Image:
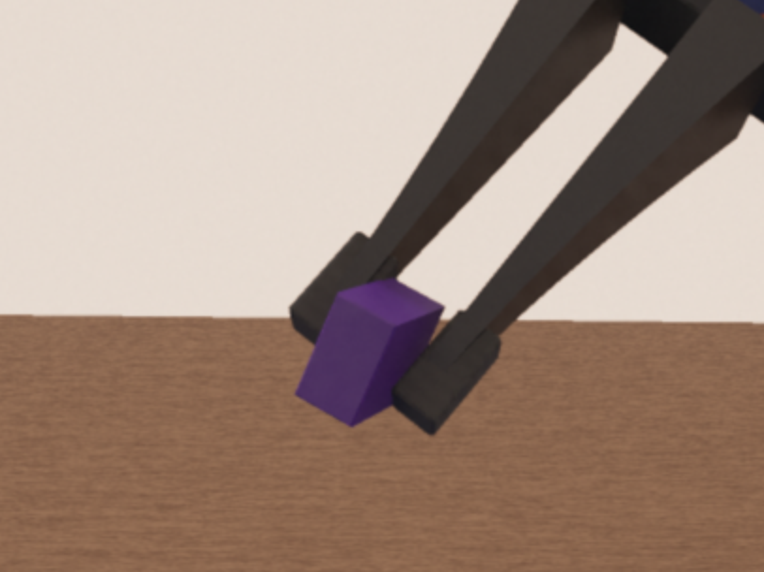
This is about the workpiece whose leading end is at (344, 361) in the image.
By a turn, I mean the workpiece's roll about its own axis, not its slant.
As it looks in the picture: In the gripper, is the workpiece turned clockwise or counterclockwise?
Counterclockwise
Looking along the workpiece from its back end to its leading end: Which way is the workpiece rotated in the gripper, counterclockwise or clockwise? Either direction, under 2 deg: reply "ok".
Clockwise
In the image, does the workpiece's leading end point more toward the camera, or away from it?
Toward
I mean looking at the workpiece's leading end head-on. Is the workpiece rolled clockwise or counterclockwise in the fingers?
Counterclockwise
